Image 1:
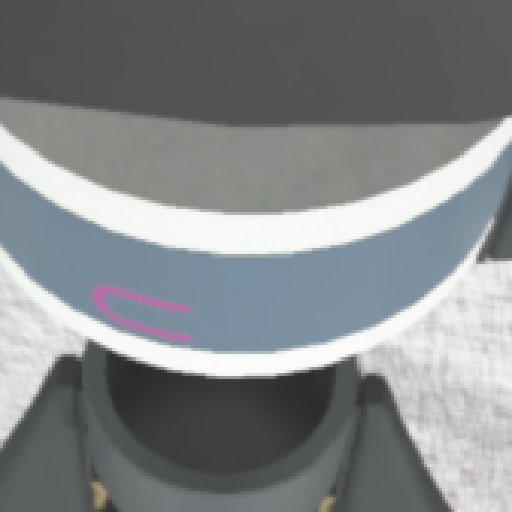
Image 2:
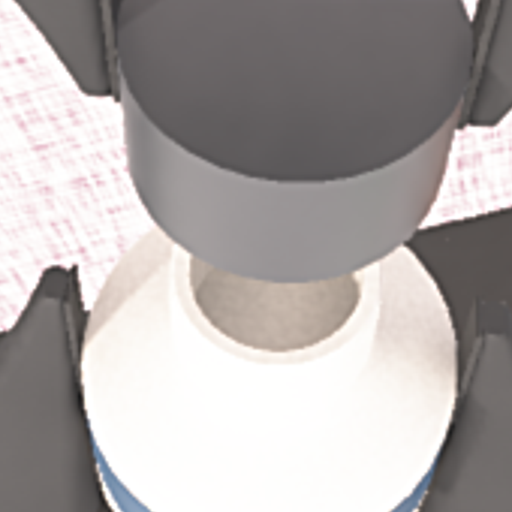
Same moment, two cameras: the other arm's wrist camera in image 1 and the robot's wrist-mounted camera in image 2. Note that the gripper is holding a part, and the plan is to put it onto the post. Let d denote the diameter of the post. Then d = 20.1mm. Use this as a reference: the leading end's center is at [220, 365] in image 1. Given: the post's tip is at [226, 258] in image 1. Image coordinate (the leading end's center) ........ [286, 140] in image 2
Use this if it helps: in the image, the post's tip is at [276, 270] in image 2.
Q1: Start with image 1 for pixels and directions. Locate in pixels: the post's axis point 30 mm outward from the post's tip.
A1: [217, 414]
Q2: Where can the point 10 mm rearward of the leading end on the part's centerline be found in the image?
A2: [217, 411]
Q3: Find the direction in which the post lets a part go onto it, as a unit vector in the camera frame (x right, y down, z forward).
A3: [0.01, -0.56, -0.83]
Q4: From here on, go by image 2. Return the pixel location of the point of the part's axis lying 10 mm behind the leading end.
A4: [292, 68]
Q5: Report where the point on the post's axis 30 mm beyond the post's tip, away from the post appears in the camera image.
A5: [291, 80]
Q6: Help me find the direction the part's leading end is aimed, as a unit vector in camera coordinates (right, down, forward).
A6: [-0.03, 0.61, 0.79]
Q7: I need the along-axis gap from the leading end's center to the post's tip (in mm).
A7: 21 mm
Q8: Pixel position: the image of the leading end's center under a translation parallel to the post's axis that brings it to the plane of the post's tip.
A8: [276, 263]
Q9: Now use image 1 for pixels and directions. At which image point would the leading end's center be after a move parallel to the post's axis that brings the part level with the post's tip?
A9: [227, 251]
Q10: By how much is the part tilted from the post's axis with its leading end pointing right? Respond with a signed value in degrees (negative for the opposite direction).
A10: 0
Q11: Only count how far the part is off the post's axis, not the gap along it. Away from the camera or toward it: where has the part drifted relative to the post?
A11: Away from it
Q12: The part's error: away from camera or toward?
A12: Away from the camera.
